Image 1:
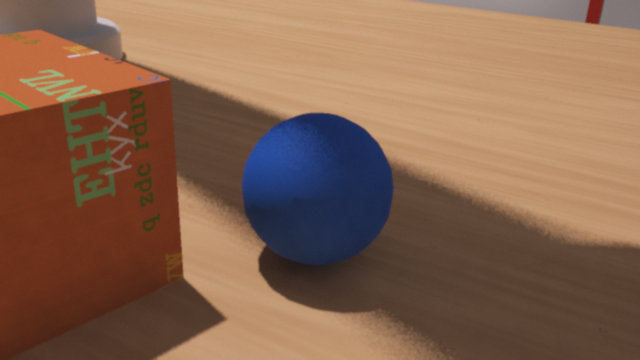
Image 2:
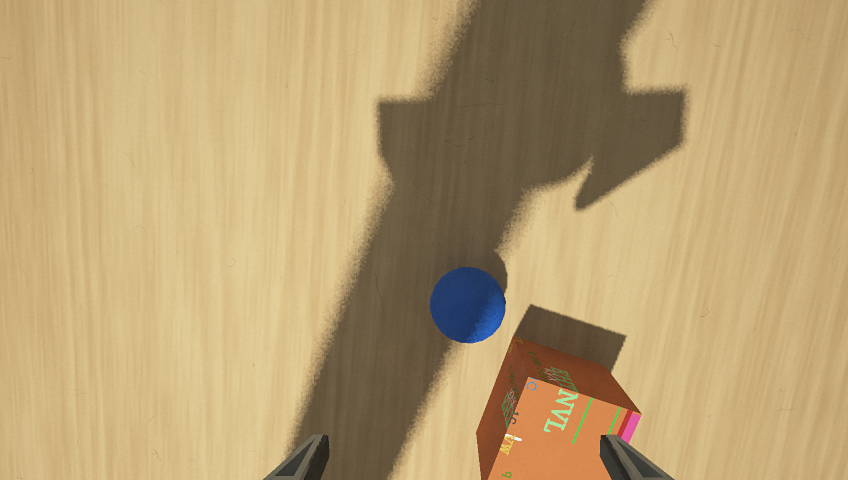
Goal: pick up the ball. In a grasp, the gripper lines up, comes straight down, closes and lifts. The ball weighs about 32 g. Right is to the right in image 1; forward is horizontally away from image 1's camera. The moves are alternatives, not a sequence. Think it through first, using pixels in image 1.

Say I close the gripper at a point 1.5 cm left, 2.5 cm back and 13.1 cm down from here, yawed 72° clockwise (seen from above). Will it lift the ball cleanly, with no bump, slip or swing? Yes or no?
Open fingertips: (101, 175) and (419, 200)
Their height above the table: 3.0 cm
Way in: a finger hits the box at (76, 73).
Answer: No

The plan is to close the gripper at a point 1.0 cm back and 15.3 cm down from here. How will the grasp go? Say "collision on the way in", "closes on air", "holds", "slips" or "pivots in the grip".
Open fingertips: (232, 308) and (357, 177)
Their height above the table: 0.8 cm
Way in: clear.
The fingers overlap it by 3.9 cm from their tips.
Width at the pads: 4.6 cm
Once gripped, the pads press on it head-on.
Weight: about 32 g
Center of mass: (317, 188), 0.3 cm horizontally from the middle of where it's gripped
The pads can hold that.
Answer: holds
